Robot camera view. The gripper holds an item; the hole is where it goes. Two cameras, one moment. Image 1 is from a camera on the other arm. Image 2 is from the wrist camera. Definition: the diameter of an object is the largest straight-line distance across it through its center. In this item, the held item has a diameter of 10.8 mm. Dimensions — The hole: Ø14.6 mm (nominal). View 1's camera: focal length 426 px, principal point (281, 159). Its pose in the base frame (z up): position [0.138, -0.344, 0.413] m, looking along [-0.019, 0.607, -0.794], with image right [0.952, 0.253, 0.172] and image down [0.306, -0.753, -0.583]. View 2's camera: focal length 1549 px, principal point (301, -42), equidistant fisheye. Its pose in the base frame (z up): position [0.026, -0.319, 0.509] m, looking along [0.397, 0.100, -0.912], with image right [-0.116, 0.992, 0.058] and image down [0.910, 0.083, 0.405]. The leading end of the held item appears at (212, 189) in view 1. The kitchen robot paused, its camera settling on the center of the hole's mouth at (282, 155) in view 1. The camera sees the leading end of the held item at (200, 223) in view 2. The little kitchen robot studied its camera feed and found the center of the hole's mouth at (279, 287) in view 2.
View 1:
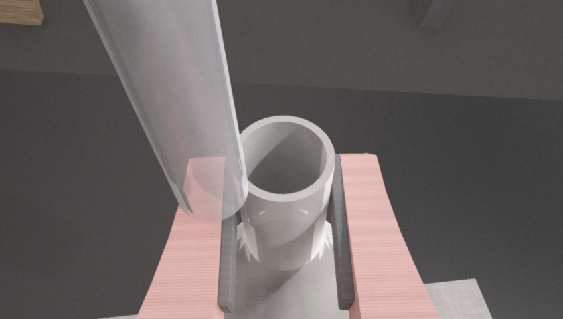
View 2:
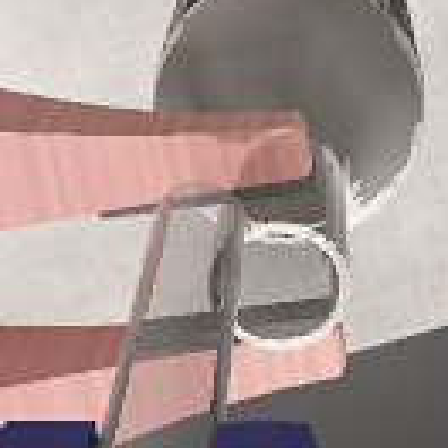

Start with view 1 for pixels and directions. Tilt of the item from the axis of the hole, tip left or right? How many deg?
right, 1 deg

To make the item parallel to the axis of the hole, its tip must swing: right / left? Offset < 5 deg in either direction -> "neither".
neither

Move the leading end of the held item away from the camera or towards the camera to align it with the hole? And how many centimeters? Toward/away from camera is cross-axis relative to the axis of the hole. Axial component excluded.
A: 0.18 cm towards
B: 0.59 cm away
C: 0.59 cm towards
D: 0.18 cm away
B

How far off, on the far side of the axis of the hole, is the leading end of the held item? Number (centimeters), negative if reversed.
-0.59
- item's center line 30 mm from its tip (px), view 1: (162, 29)
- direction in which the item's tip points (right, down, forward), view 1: [0.02, 0.56, 0.83]
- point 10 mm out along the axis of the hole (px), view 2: (277, 325)
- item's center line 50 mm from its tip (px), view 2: (161, 441)
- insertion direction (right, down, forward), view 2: [0.01, -0.24, 0.97]
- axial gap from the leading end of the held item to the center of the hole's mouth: 0.21 cm
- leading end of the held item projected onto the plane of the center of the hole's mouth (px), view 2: (201, 216)
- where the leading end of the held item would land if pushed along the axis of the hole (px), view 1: (214, 196)
